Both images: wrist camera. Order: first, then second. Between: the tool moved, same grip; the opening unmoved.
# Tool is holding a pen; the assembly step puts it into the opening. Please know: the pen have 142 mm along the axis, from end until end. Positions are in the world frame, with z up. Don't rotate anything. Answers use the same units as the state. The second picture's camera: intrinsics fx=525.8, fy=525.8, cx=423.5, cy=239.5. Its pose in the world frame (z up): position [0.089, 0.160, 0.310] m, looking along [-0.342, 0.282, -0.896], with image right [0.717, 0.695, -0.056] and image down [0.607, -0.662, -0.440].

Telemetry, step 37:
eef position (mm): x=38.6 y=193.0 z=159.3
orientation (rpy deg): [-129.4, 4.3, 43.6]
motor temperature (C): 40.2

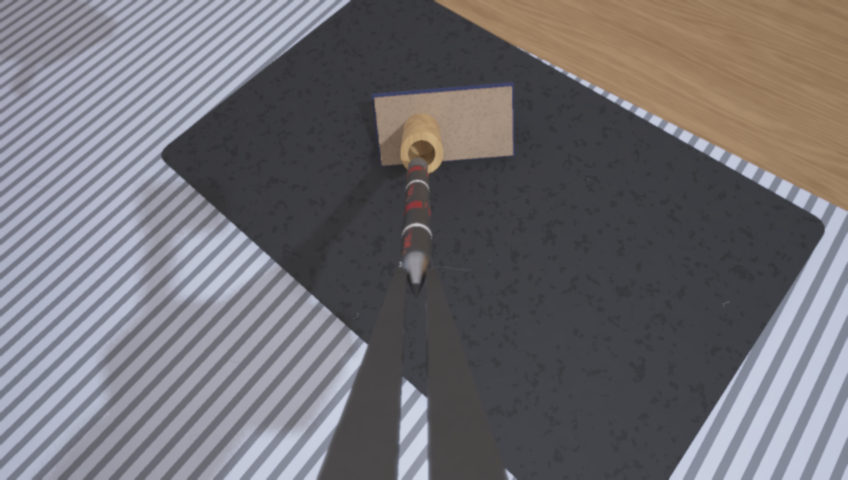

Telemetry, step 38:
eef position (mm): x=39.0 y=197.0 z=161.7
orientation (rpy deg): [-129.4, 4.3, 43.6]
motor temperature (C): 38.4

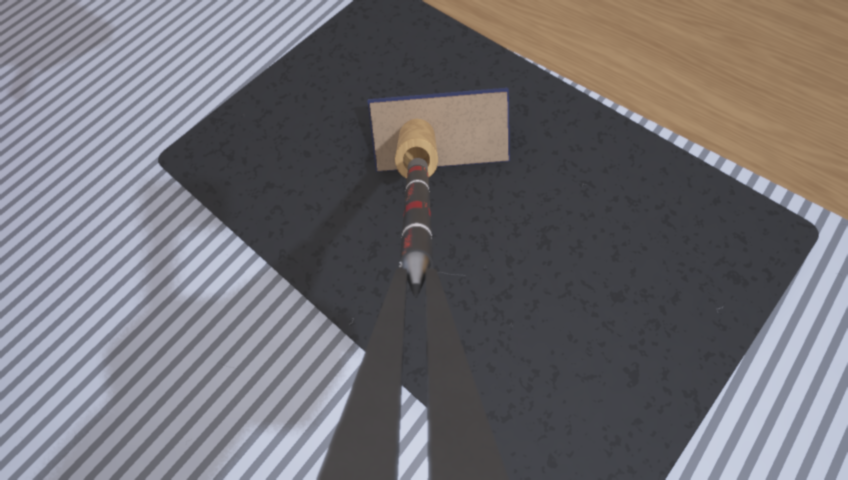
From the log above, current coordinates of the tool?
x=39.0 y=197.0 z=161.7
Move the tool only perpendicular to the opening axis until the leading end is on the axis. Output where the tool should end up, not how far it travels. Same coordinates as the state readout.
x=38.8 y=196.0 z=161.1
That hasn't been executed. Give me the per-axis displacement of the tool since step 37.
x=0.4 y=4.0 z=2.4
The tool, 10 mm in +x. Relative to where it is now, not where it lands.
x=10.0 y=0.0 z=0.0
